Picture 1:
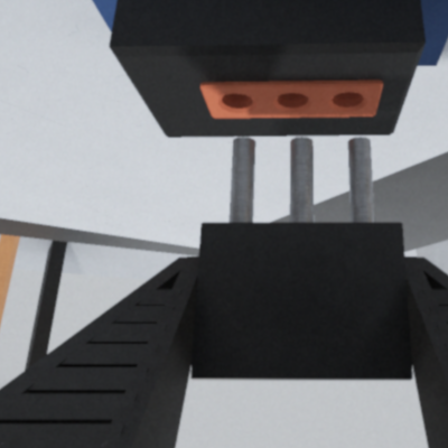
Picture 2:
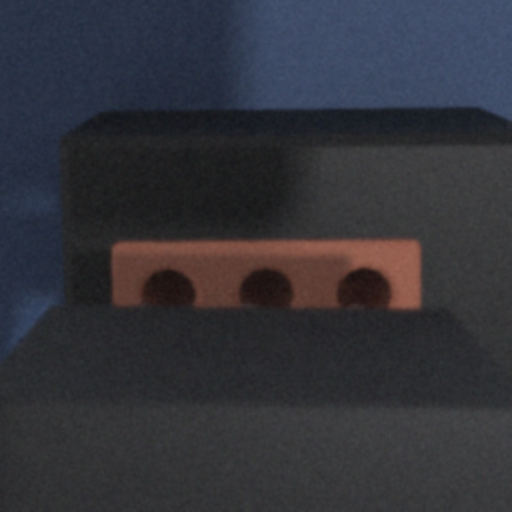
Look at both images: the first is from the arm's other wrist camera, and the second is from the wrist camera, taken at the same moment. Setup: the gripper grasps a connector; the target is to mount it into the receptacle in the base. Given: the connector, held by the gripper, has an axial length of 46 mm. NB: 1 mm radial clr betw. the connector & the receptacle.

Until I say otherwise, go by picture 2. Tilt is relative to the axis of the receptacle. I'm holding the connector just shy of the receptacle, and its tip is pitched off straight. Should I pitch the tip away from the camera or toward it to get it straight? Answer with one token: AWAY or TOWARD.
TOWARD

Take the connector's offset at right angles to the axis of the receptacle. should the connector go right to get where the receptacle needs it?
yes

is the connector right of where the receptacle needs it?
no

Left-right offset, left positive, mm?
2.0 mm
